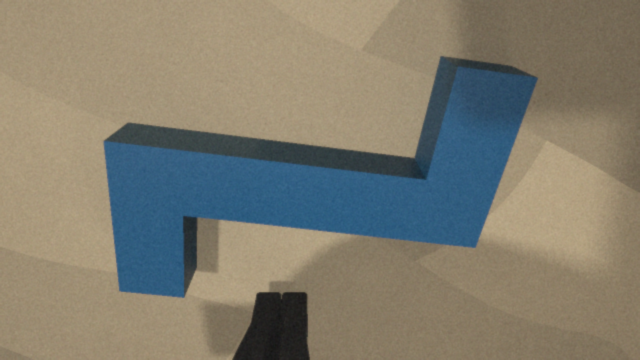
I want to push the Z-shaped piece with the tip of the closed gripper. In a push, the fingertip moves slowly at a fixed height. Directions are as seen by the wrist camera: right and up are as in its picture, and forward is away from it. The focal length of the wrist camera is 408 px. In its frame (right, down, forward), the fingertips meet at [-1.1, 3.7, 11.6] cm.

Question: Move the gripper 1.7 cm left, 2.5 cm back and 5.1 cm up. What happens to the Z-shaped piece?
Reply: It slides, and turns clockwise by about 30° (seen from above).

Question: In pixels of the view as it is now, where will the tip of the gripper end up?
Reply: [193, 116]

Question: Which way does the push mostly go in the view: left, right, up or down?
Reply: up

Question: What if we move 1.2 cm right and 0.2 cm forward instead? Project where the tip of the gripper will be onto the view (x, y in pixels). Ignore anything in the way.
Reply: [325, 308]

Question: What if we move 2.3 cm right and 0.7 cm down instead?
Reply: [364, 337]

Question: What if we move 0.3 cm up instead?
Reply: [282, 301]
